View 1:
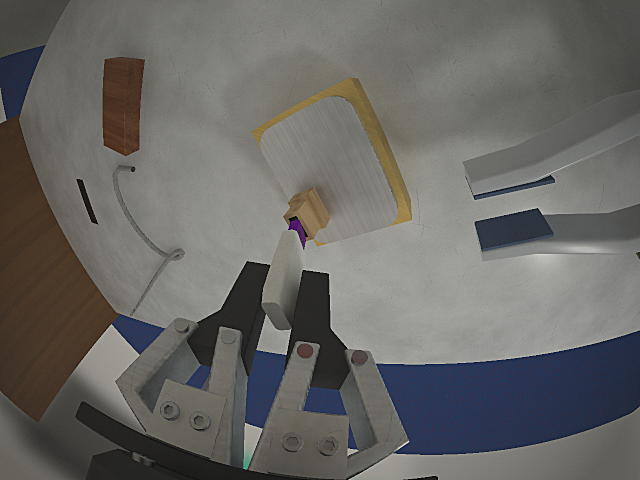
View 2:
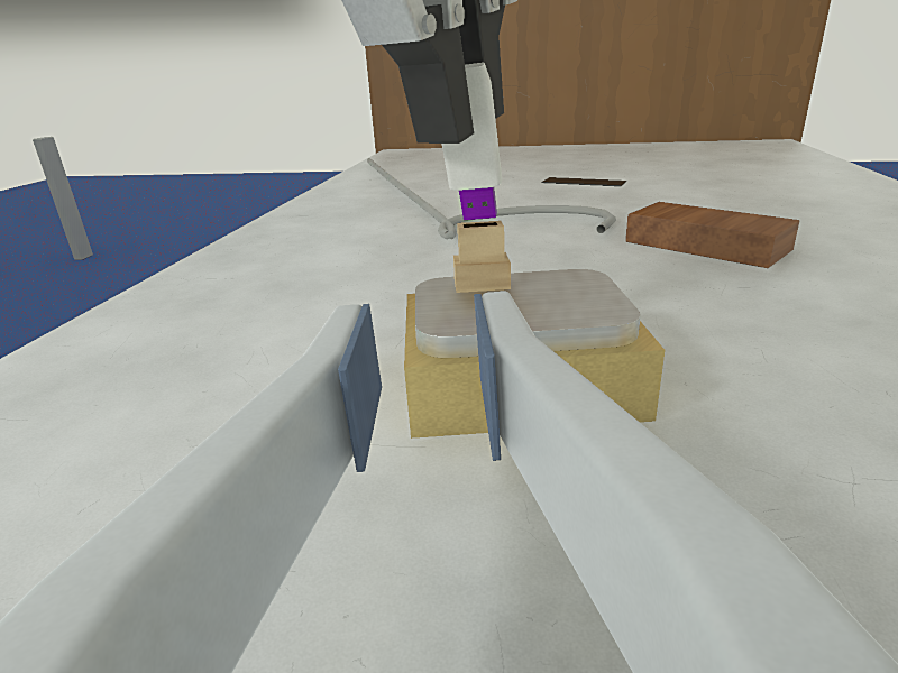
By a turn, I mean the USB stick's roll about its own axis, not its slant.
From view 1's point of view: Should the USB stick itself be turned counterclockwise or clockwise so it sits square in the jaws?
Clockwise

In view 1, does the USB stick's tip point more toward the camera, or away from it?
Away
